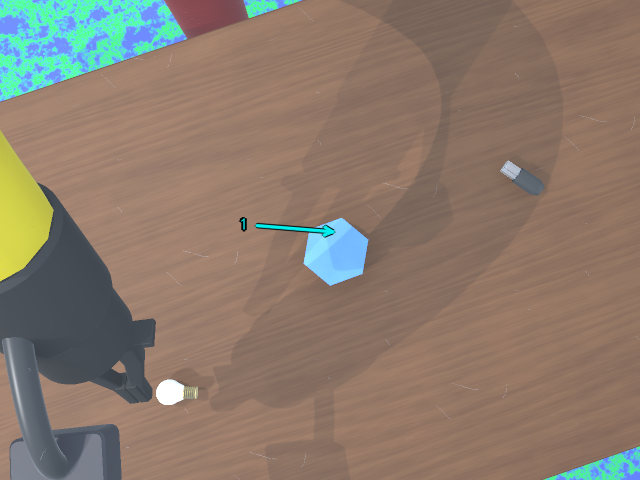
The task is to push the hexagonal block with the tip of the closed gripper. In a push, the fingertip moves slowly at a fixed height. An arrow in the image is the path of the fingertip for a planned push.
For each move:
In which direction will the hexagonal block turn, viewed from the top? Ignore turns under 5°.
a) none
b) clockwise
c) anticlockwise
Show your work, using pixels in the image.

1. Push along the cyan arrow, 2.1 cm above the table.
Center of mass: (335, 251)
Path: (257, 225) to (332, 231)
Looking along the push, its line passes 1.9 cm left of the center of mass.
Pushing on the left turns it clockwise.
Answer: b
